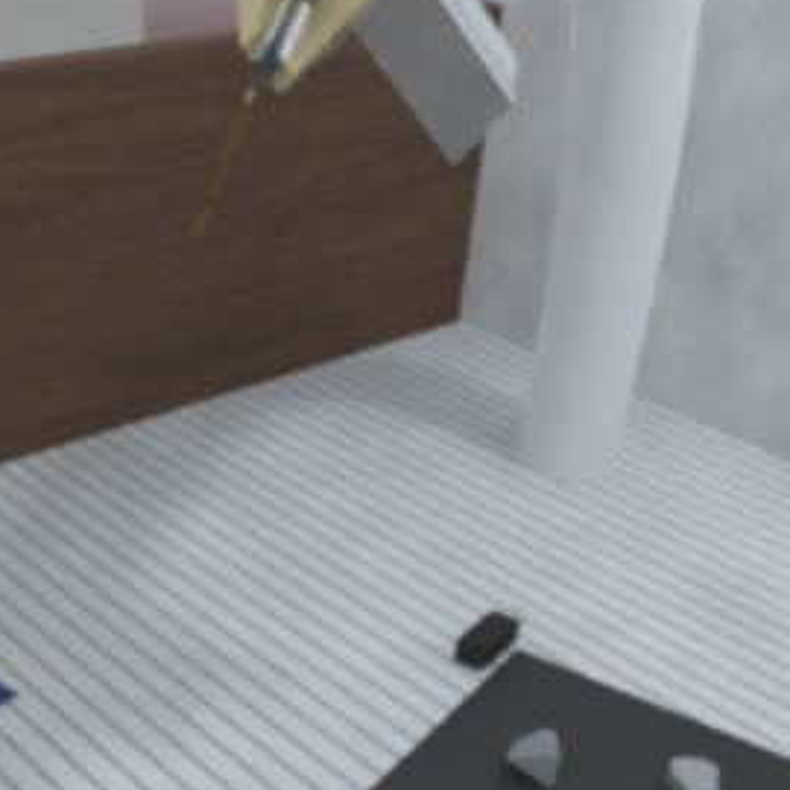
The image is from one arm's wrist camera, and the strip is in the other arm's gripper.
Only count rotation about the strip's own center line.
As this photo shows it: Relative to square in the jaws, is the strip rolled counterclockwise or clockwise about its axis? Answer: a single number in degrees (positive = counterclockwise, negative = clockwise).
16.9
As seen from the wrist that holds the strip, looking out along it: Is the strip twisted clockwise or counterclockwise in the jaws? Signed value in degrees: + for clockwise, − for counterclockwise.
16.9
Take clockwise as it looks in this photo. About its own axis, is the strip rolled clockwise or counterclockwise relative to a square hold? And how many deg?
counterclockwise, 16.9°
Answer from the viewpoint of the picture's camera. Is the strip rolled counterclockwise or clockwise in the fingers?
counterclockwise
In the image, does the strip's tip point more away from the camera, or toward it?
toward
